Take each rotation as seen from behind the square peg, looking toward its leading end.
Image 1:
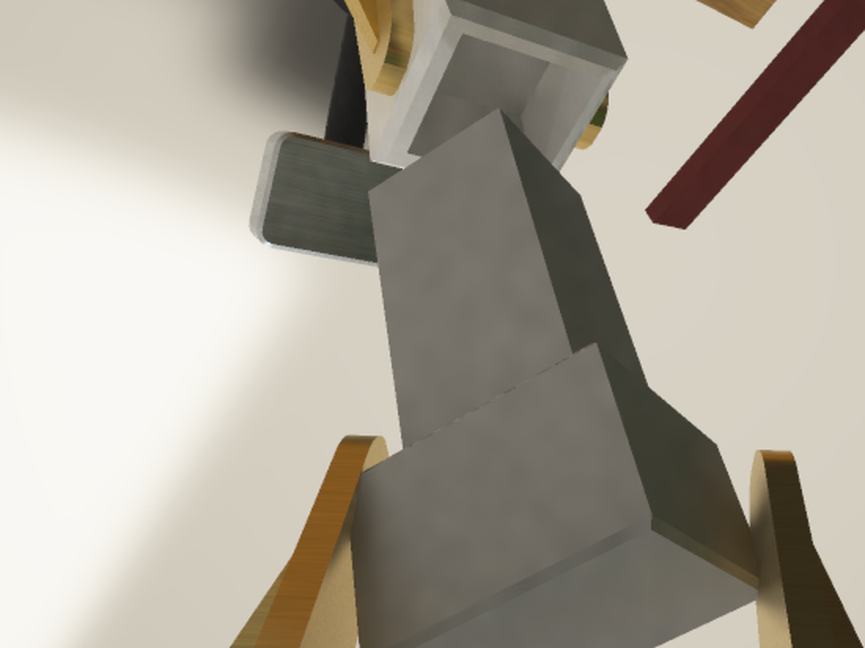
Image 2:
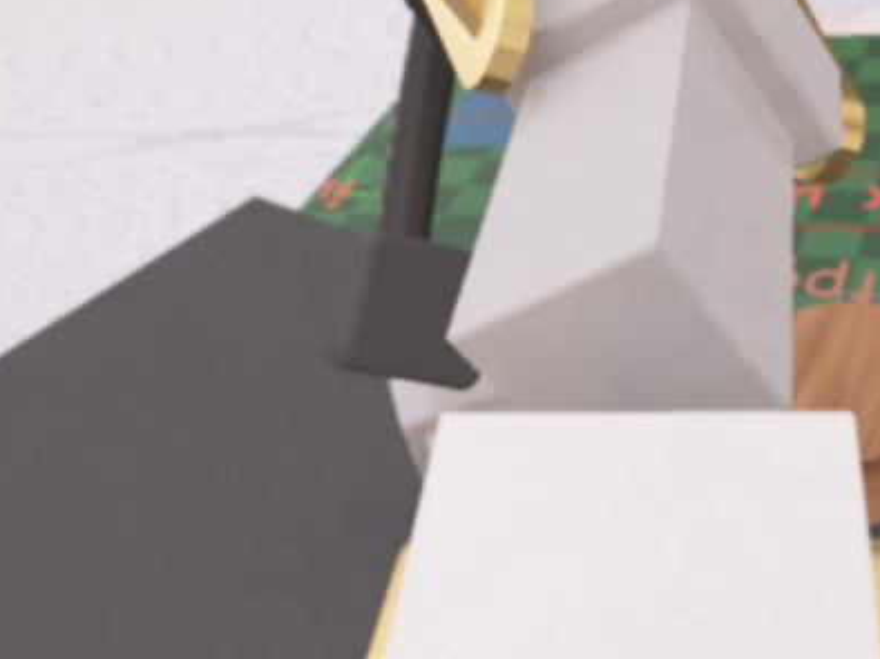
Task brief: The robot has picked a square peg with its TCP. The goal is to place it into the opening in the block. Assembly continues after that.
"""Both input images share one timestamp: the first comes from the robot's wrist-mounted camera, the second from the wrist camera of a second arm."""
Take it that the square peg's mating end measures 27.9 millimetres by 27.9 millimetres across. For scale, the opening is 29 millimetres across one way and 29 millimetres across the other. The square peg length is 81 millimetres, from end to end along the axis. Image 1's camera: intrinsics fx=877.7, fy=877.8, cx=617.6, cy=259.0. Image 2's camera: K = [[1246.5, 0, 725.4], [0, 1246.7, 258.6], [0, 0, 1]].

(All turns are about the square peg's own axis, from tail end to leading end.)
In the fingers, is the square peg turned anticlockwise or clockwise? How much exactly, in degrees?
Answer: Anticlockwise, 30 deg
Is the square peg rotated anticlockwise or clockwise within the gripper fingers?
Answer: Anticlockwise
